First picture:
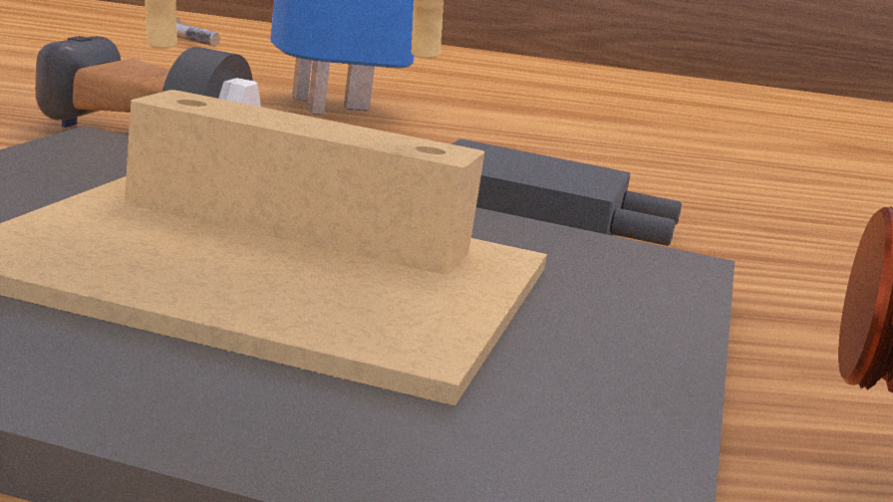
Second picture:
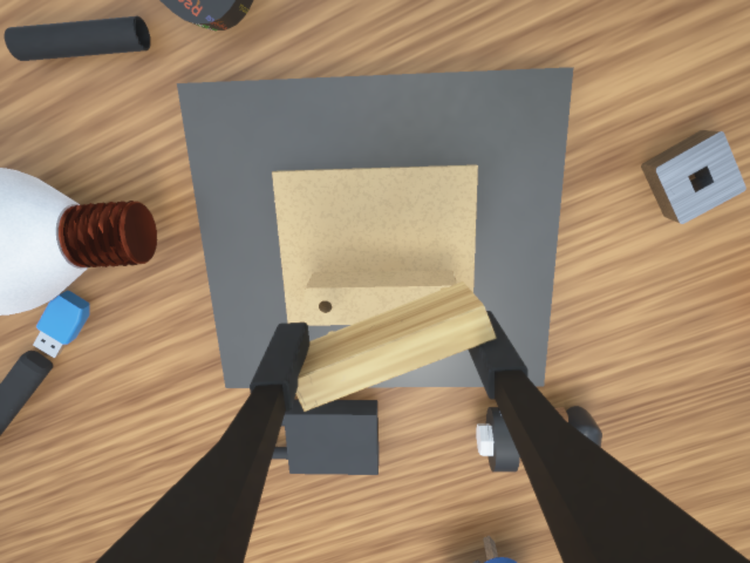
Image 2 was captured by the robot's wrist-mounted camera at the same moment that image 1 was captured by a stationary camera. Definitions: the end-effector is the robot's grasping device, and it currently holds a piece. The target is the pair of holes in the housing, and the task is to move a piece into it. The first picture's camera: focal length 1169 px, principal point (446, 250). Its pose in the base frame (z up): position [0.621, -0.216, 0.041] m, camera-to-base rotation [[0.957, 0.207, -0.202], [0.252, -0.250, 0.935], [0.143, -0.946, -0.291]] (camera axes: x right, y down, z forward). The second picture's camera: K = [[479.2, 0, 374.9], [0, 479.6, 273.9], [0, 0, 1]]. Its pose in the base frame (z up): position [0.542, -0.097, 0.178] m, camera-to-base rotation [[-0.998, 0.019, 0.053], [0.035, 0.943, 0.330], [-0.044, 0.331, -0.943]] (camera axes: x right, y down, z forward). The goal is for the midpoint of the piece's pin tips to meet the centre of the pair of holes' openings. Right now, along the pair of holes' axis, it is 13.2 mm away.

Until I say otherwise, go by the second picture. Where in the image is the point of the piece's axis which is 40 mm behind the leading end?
(391, 350)
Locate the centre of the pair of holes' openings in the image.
(381, 305)
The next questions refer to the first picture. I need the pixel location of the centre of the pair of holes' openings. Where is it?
(308, 126)
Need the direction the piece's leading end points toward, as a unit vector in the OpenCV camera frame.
[-0.06, 0.90, 0.42]
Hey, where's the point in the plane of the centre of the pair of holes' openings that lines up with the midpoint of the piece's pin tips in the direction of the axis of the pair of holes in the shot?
(287, 124)
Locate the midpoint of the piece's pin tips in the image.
(295, 51)
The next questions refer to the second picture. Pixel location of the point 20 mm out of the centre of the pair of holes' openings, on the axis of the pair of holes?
(379, 327)
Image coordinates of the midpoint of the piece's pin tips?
(388, 315)
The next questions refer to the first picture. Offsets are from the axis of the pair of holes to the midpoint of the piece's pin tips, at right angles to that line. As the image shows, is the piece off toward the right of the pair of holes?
No
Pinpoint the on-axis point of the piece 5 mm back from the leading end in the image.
(295, 23)
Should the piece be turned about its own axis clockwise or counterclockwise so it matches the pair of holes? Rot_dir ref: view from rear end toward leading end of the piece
Clockwise
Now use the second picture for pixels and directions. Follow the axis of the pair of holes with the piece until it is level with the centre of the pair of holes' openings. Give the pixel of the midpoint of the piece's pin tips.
(389, 301)
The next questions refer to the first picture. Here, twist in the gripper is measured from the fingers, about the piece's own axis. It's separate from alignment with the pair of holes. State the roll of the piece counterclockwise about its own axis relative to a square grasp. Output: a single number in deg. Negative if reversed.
+18
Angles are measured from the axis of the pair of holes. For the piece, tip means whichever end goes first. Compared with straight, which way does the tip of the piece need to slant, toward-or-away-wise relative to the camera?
Toward the camera
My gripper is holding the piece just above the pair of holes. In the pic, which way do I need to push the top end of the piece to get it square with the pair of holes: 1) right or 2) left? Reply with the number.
1
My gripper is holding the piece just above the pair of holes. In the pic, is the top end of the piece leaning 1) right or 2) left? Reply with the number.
2
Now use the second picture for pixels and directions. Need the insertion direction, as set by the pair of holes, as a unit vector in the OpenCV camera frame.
[0.04, -0.33, 0.94]
